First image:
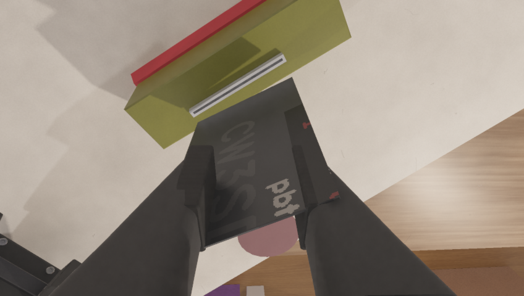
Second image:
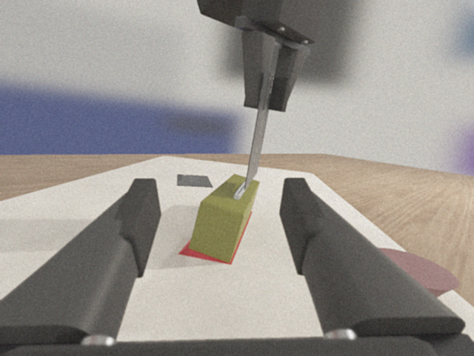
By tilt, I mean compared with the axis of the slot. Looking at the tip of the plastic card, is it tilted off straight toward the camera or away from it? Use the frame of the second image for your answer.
Away
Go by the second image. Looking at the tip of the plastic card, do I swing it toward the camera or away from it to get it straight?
Toward
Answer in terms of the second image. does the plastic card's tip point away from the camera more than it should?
yes
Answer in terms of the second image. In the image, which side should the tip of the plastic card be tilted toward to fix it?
Left
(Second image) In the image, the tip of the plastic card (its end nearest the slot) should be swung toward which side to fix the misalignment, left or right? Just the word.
left
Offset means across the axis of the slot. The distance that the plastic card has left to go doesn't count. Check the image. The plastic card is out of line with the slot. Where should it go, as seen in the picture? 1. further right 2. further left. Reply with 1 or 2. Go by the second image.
2
